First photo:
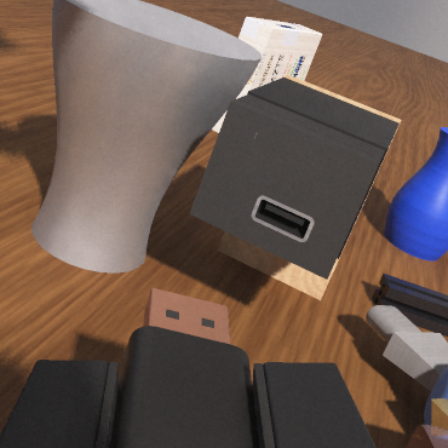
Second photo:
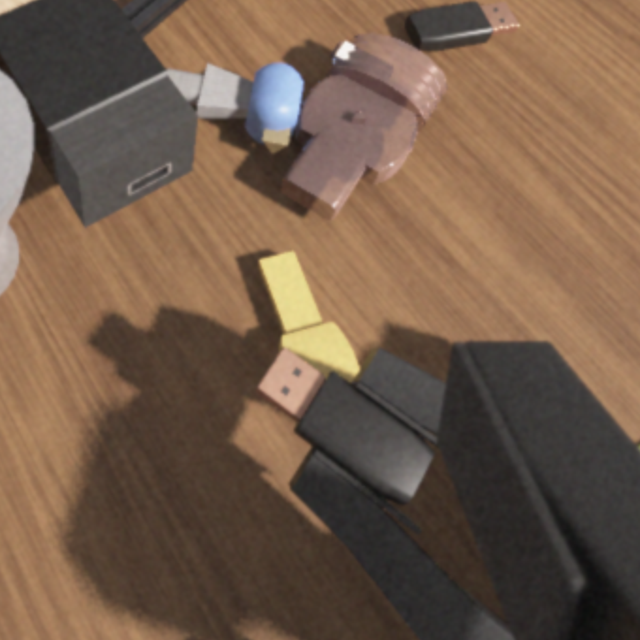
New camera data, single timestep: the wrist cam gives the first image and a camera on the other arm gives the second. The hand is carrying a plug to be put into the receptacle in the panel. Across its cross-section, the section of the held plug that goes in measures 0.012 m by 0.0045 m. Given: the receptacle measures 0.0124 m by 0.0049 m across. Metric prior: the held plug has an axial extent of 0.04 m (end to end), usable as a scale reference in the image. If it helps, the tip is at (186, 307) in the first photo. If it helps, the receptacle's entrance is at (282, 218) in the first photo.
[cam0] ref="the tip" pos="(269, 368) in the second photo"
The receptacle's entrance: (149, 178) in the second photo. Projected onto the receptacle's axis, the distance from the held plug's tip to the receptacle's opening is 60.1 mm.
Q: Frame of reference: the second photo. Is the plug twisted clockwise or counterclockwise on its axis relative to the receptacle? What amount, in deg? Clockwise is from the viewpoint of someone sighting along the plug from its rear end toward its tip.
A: counterclockwise, 1.9°

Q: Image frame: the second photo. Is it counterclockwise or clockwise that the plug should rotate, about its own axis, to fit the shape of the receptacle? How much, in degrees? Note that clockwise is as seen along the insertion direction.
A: clockwise, 1.9°

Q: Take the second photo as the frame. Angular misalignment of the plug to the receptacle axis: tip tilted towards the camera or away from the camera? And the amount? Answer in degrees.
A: towards, 10.3°

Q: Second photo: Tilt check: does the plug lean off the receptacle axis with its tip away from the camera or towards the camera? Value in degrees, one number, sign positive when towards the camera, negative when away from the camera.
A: 10.3

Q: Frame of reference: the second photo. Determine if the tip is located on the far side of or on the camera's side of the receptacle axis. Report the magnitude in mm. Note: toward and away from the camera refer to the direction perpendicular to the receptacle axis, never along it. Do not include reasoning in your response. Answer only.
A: camera's side, 3 mm

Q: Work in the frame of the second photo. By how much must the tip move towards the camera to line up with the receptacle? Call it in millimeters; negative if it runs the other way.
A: -3

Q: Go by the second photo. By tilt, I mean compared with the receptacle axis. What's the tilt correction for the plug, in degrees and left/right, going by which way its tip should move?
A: 20.5° right

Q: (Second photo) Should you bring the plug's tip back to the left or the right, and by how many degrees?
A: The right, 20.5°

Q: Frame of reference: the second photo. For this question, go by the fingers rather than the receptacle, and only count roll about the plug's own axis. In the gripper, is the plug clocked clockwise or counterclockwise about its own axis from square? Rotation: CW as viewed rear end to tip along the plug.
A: clockwise
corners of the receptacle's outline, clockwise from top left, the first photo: (261, 198), (311, 221), (303, 239), (254, 216)
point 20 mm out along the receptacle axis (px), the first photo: (260, 245)
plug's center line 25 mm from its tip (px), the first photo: (185, 432)
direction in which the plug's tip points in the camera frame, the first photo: [0.01, -0.37, 0.93]
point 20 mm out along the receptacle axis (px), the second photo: (188, 235)
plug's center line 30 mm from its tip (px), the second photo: (379, 449)
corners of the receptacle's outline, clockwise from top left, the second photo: (130, 184), (168, 164), (168, 173), (130, 193)
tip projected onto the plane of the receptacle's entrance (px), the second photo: (142, 179)
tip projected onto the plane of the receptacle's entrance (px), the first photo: (276, 206)
